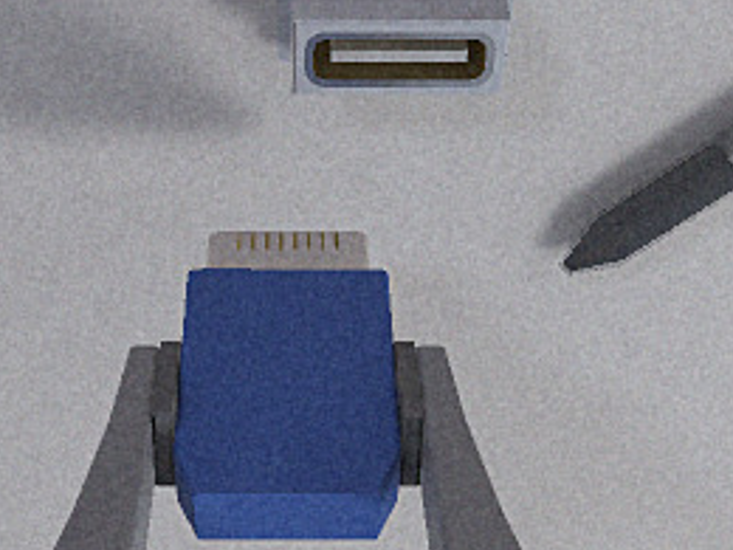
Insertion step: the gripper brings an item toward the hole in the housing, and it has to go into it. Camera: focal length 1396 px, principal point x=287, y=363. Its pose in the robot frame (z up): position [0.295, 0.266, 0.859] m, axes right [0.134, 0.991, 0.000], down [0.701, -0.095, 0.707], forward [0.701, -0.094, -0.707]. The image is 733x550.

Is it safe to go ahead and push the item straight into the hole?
Not yet. Move the item 0.016 m right and 0.024 m toward the camera. Then guide it straight in.
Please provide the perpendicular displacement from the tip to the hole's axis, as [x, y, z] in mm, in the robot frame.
[-23.2, 17.5, 0.0]
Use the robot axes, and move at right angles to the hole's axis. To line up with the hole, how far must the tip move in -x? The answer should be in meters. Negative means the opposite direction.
0.023
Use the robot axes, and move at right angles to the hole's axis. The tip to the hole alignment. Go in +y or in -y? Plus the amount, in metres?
+y, 0.018 m
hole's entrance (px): x=399, y=59
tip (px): x=287, y=246
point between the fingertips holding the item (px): x=287, y=375
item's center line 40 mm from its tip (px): x=287, y=467
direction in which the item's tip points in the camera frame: [0.00, -0.71, 0.71]
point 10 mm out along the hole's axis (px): x=404, y=104
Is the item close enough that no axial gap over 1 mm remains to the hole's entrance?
no
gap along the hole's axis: 0.007 m
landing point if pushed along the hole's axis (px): x=287, y=214
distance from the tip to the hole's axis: 0.029 m
